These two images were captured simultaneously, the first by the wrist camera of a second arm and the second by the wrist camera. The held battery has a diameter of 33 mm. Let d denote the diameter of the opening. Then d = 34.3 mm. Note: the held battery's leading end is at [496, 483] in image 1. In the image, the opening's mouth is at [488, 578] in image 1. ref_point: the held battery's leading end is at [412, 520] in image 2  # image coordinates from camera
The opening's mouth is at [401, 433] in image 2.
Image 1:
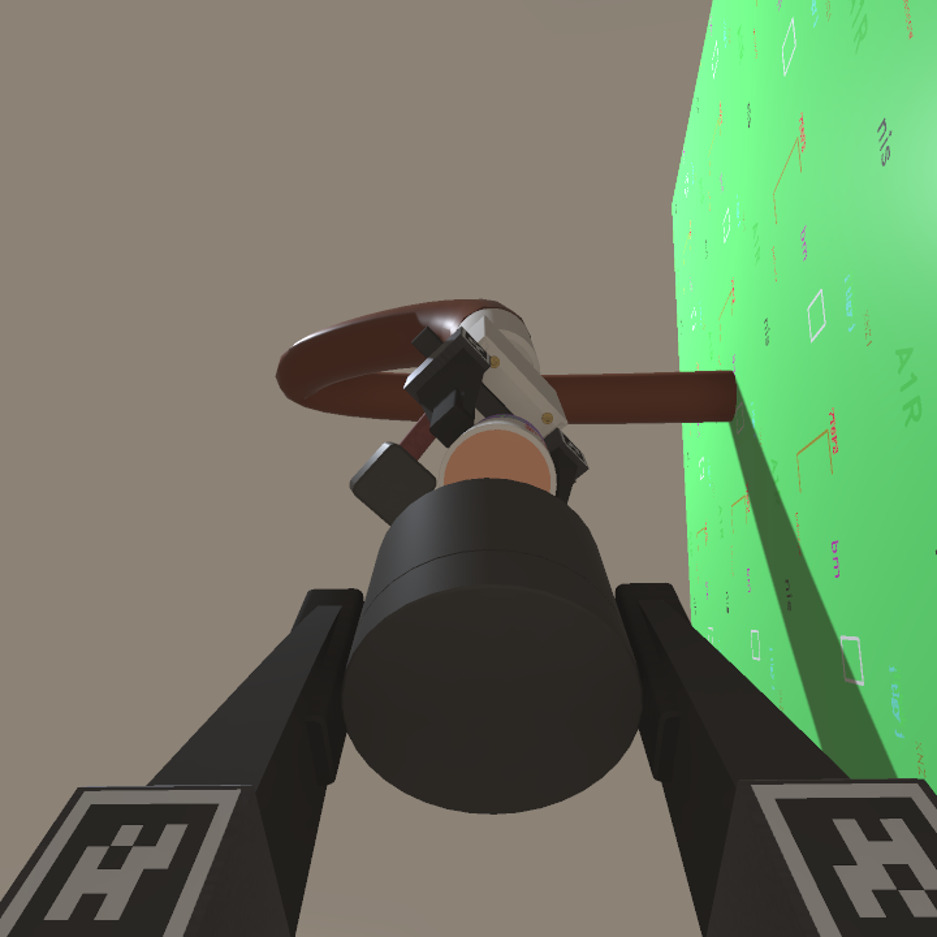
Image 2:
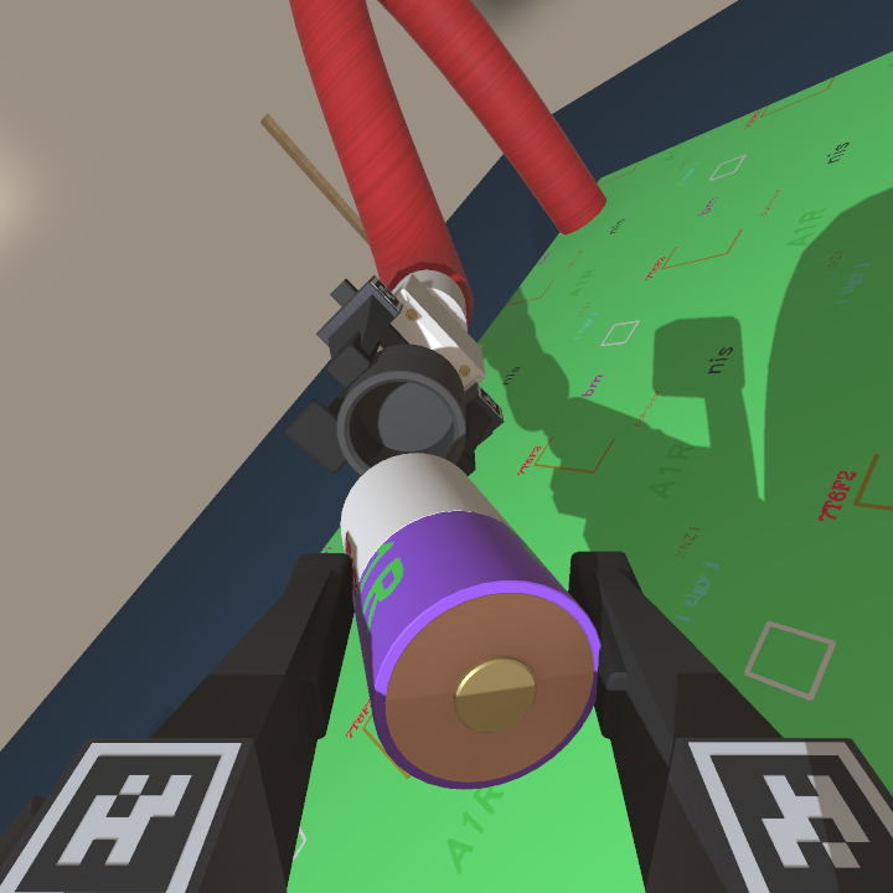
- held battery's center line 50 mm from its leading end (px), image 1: [502, 461]
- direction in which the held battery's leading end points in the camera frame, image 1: [-0.09, 0.13, -0.99]
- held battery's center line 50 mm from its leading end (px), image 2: [471, 644]
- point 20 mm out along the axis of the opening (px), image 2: [395, 460]
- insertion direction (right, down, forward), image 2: [0.02, -0.42, 0.91]
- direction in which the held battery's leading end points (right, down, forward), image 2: [-0.24, -0.26, 0.94]
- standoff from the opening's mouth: 57.6 mm
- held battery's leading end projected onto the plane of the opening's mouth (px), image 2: [424, 425]
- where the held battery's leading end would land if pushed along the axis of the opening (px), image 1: [504, 611]
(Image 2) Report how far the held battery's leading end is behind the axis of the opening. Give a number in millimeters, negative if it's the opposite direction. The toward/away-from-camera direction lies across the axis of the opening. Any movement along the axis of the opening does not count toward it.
-4.2
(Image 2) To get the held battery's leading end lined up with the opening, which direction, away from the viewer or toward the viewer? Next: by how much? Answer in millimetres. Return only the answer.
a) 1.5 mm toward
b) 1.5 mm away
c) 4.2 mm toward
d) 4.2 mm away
d
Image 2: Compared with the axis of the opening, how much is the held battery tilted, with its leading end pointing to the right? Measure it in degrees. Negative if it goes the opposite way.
-13
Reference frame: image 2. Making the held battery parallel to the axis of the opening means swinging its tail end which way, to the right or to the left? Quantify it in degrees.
left, 13°
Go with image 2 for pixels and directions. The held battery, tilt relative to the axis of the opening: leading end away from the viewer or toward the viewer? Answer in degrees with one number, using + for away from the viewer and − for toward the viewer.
11
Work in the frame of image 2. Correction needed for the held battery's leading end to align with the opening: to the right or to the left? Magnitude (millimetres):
left, 6.9 mm
